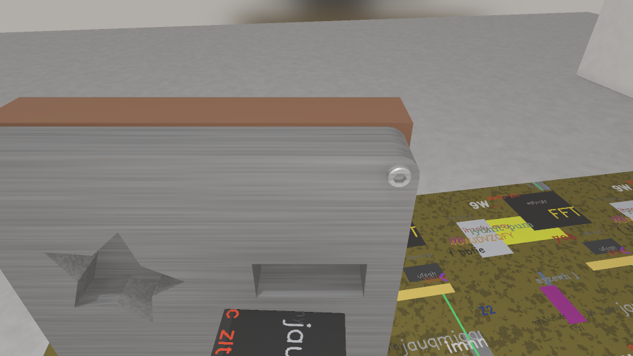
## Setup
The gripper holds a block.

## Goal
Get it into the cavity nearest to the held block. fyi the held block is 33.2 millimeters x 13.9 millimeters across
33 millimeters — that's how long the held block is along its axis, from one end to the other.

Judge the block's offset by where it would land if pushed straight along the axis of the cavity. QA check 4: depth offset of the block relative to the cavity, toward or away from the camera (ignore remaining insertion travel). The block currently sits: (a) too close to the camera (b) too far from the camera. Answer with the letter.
b
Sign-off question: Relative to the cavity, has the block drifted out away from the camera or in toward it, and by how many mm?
Out away from the camera, 2.5 mm
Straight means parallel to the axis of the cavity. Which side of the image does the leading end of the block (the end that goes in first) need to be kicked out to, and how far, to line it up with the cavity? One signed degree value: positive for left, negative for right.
2°
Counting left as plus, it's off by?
6.6 mm
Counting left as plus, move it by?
-6.6 mm
